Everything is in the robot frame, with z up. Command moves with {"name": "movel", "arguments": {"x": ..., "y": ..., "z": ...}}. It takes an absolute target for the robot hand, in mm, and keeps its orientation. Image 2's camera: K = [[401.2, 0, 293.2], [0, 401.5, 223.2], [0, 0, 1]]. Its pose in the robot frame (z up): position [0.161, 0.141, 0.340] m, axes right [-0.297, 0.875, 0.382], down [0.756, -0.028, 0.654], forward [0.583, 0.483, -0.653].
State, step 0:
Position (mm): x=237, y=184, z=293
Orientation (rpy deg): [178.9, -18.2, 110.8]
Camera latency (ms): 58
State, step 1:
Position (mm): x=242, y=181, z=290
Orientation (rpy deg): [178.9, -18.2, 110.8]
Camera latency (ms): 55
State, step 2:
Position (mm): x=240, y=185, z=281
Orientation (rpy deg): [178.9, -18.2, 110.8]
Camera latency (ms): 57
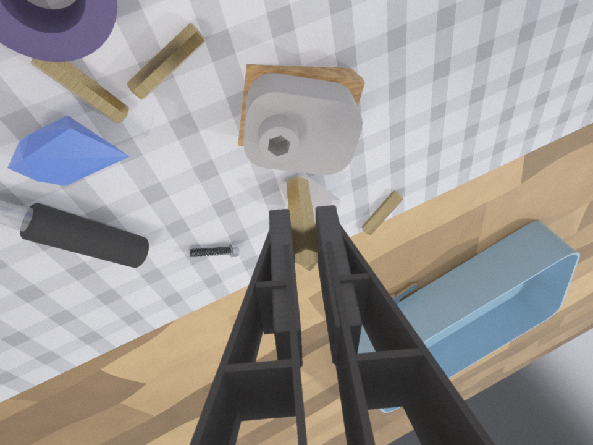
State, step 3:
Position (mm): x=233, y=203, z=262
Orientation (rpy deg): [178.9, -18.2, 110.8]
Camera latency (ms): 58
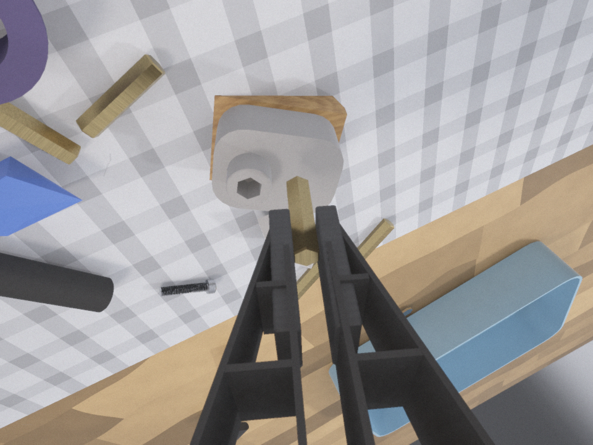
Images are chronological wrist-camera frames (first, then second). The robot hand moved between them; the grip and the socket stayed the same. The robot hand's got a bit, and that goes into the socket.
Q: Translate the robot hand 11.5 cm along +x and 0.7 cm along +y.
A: {"name": "movel", "arguments": {"x": 348, "y": 210, "z": 262}}
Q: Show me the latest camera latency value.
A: 58 ms
